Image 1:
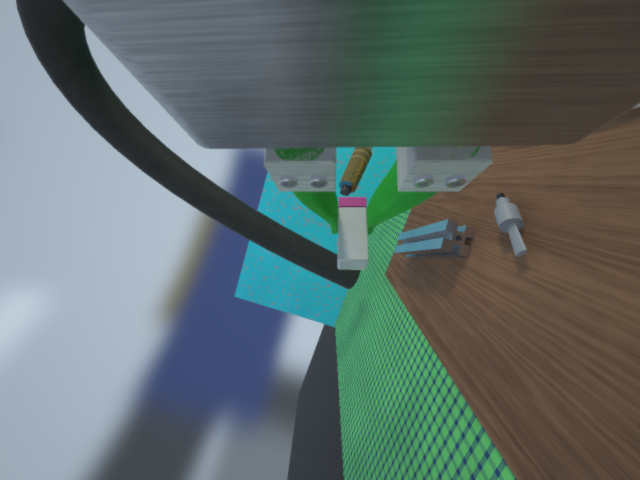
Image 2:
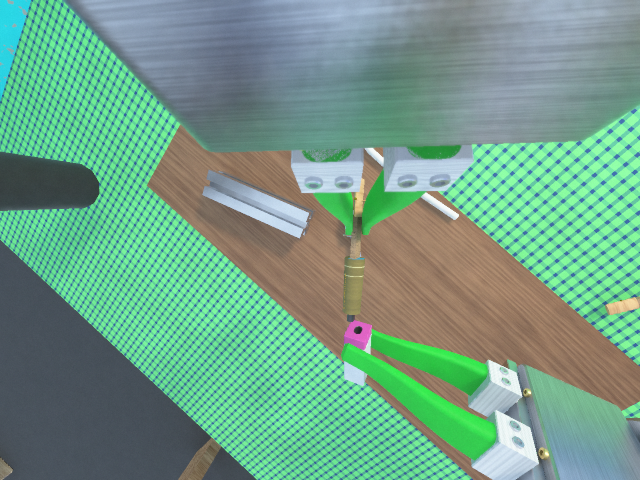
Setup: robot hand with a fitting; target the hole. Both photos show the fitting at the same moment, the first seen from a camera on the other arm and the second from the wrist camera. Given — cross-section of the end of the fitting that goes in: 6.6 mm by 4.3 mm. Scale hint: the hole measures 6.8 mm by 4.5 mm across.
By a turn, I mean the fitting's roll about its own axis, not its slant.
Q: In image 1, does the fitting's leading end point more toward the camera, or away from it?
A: Toward
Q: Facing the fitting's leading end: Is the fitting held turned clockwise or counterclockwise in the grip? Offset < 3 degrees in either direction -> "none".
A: Counterclockwise
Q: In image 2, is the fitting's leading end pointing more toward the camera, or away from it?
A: Away
